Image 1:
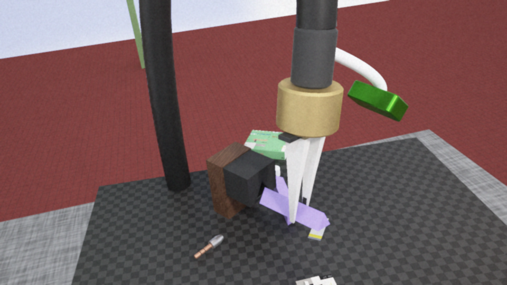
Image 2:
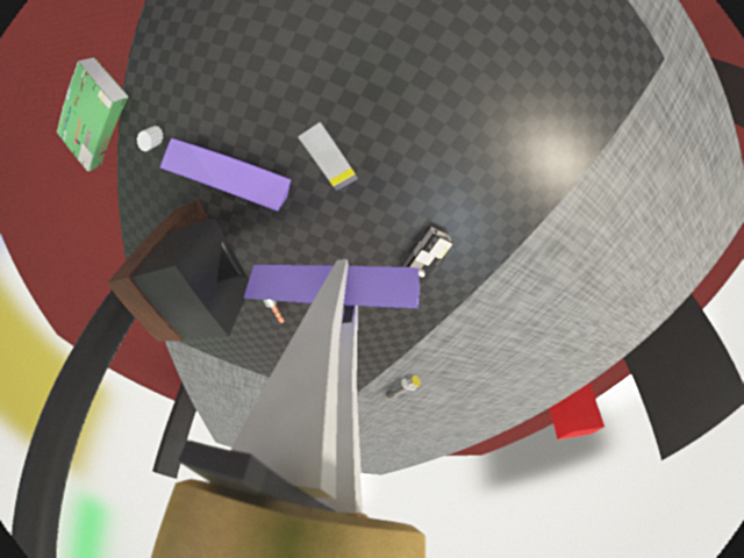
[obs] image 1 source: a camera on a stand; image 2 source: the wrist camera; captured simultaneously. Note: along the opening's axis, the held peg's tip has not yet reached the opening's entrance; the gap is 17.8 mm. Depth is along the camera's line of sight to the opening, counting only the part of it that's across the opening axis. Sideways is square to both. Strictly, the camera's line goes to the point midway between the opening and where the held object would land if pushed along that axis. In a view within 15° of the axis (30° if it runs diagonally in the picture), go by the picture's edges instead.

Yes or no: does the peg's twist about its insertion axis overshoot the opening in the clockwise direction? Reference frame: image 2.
Yes

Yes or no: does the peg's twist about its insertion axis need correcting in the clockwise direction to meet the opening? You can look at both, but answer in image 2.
No

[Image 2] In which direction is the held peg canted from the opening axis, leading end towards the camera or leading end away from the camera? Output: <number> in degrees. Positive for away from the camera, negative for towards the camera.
3

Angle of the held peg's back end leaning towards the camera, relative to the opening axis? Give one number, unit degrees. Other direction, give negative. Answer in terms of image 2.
3

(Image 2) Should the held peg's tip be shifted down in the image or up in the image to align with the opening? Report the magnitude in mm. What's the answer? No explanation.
15.3 mm up

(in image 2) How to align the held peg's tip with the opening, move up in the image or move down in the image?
up

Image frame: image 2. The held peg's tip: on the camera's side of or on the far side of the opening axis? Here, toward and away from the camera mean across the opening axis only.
far side

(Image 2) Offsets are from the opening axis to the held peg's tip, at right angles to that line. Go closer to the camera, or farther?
Closer.
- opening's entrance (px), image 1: (262,189)
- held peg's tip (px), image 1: (265,196)
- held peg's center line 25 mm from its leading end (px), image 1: (277,201)
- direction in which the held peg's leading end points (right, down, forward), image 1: [-0.66, -0.22, 0.72]
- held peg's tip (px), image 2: (254,285)
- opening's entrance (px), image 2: (227,266)
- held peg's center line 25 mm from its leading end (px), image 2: (286,287)
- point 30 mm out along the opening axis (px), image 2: (263,260)
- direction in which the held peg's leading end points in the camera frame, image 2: [-0.98, -0.03, 0.18]
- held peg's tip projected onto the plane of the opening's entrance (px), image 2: (233,288)
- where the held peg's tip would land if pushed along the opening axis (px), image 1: (256,191)
